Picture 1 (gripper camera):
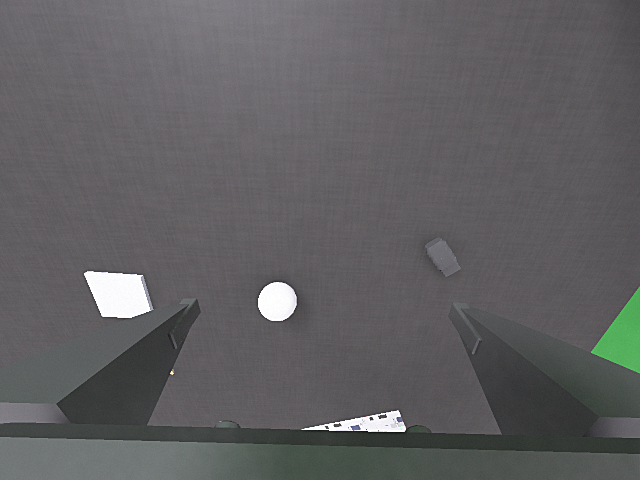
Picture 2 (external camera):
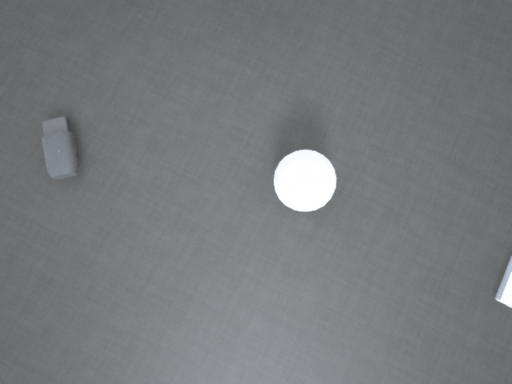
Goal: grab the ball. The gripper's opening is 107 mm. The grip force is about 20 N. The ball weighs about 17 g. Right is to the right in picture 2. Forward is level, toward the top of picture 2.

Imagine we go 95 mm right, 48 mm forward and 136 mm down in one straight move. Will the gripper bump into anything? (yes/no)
yes
